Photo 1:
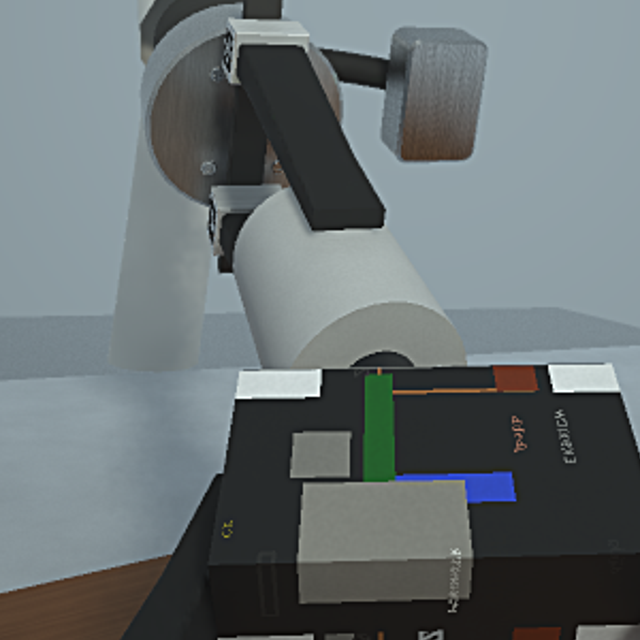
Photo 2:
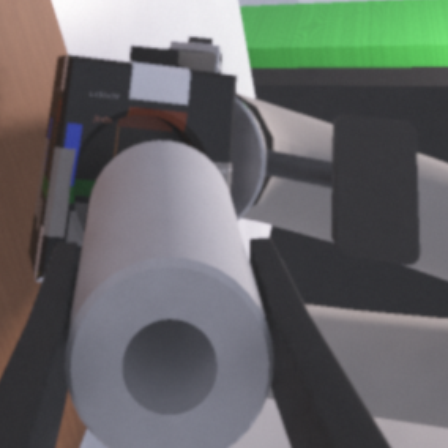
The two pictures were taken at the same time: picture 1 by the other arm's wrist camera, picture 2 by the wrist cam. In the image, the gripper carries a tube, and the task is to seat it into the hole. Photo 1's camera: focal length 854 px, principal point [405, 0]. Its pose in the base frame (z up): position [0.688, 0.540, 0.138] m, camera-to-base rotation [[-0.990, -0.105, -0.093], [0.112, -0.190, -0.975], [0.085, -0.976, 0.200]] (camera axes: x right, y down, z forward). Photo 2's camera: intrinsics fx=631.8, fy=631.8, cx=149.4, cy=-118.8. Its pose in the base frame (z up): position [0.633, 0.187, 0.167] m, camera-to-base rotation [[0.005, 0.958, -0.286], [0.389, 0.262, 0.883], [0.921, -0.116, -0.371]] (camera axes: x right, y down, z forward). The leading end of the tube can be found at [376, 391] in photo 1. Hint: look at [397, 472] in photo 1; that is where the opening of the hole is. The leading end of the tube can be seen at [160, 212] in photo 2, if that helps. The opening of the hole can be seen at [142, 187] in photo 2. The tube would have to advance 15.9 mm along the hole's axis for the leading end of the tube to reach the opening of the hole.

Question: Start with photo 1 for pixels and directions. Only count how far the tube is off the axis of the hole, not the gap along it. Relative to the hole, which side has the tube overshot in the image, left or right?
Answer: Left

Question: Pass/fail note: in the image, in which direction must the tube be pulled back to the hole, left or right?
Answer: Right

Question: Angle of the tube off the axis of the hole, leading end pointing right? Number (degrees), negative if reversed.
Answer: 18

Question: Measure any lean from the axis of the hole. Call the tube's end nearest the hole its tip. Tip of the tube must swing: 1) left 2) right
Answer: 1

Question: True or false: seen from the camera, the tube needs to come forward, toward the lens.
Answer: False

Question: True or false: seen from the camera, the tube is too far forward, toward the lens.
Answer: True

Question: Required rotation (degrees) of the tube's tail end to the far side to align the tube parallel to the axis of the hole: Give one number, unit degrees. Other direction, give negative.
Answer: -11

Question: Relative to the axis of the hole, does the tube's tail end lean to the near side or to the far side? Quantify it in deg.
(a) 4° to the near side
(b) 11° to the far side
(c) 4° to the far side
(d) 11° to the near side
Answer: b
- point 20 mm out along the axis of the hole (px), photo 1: [394, 379]
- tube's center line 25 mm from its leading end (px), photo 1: [341, 317]
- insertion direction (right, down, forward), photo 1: [0.04, 0.44, -0.90]
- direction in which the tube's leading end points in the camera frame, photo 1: [0.34, 0.24, -0.91]
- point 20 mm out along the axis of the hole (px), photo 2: [159, 200]
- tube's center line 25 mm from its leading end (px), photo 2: [163, 268]
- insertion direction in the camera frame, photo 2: [-0.24, 0.28, 0.93]
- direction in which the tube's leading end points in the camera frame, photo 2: [-0.01, 0.01, 1.00]
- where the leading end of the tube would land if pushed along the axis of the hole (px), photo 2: [146, 201]
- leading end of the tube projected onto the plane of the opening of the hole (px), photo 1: [376, 467]

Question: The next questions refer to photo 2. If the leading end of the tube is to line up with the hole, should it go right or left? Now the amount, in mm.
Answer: 1.2 mm left
